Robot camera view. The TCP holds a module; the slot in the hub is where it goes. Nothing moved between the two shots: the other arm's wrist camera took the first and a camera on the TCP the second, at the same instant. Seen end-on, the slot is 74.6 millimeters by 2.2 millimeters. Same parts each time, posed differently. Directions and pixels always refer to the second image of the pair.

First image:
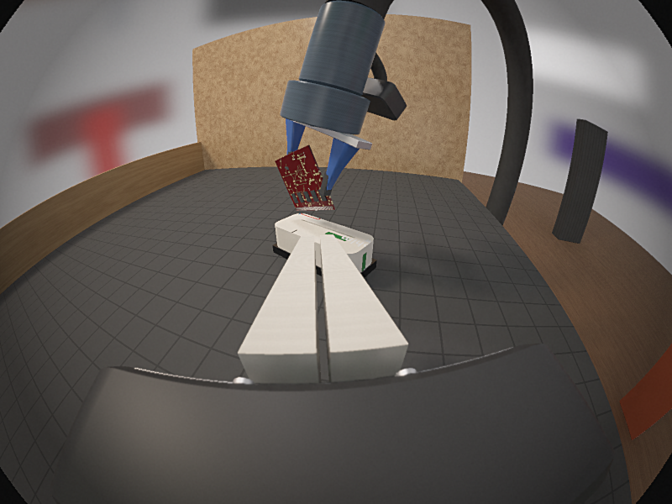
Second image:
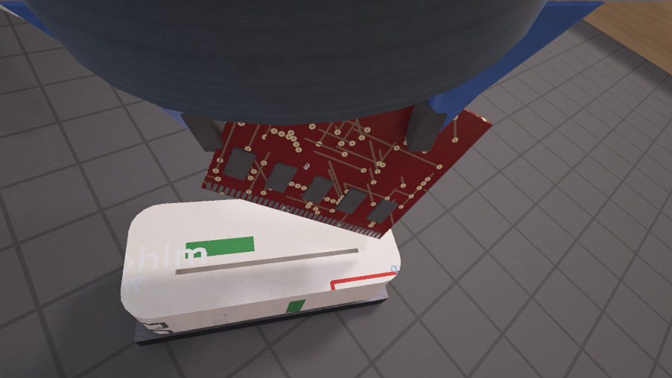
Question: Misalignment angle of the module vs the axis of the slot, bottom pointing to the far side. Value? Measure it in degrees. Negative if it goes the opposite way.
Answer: -16
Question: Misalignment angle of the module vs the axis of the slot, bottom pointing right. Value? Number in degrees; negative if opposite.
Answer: -15
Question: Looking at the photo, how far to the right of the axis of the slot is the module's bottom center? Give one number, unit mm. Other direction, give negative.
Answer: 5.9
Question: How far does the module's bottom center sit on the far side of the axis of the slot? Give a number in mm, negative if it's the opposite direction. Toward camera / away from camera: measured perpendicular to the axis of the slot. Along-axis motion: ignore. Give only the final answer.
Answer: 11.2
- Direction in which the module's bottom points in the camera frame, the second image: [-0.49, 0.67, 0.56]

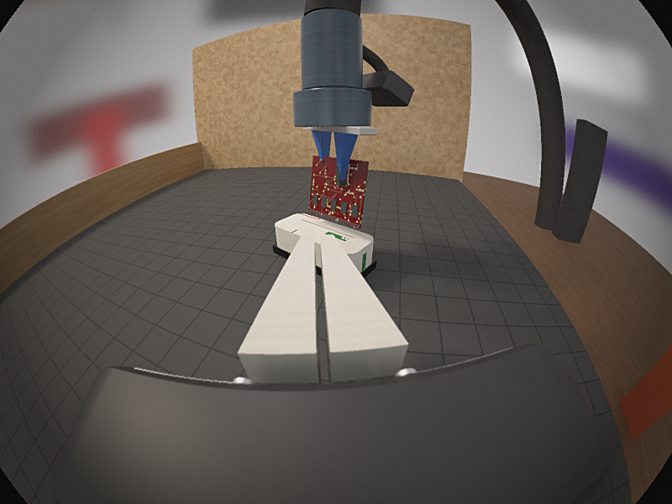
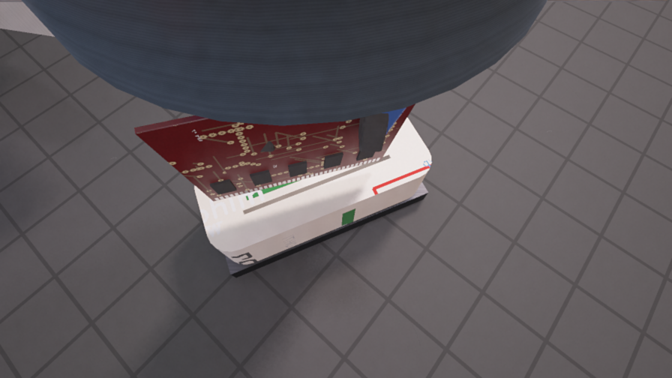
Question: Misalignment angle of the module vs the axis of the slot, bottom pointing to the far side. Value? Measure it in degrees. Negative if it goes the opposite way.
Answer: 9
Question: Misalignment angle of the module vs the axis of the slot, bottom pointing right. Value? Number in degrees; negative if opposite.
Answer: -3
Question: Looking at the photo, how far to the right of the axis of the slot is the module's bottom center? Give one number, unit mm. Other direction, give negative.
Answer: -8.3
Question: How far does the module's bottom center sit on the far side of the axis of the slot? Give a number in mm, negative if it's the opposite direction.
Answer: -2.3
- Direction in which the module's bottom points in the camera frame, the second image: [-0.08, 0.28, 0.96]
